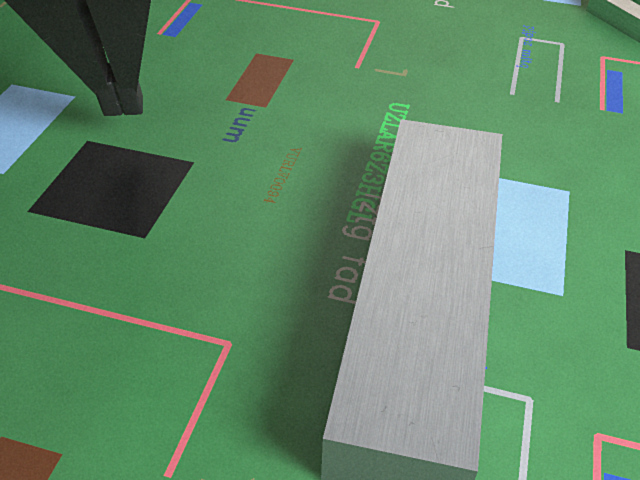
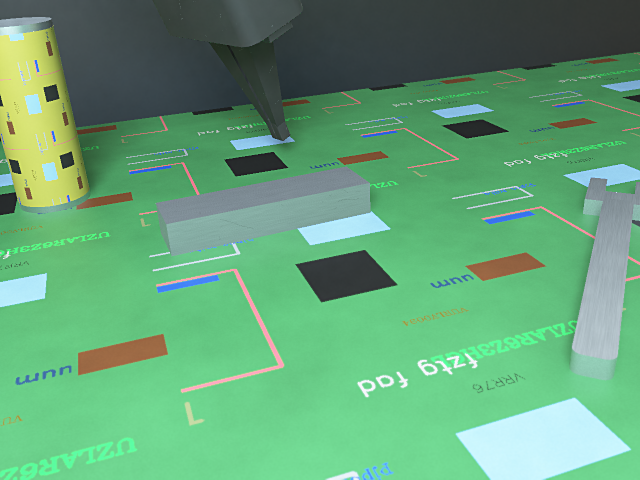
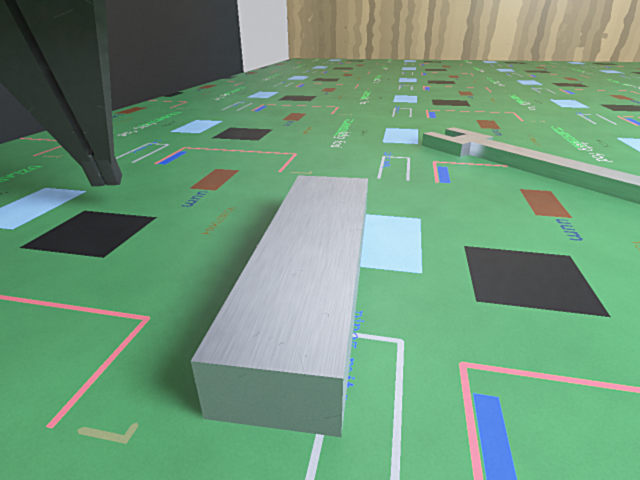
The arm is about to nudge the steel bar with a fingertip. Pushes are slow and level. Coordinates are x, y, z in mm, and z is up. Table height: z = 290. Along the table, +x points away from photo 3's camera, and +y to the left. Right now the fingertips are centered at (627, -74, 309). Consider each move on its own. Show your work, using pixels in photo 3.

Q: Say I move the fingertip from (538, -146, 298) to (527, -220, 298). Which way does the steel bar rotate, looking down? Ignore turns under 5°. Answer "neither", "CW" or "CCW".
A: Center of mass: (312, 260)
Path: (191, 283) to (385, 300)
Looking along the push, its line passes 19 mm right of the center of mass.
Pushing on the right turns it counterclockwise.
Answer: CCW

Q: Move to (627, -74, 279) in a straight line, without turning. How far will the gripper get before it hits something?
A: Path of the gripper's tip: (107, 180) to (120, 225)
Height above the table: 19 mm to -11 mm
After 18 mm, a finger hits the table at (111, 213).
Answer: About 18 mm

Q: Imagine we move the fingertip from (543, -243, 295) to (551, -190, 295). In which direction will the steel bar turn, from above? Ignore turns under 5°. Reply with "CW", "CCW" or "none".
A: Center of mass: (312, 260)
Path: (435, 281) to (306, 271)
The line of the push goes through the center of mass.
That leaves almost no lever to turn it.
Answer: none
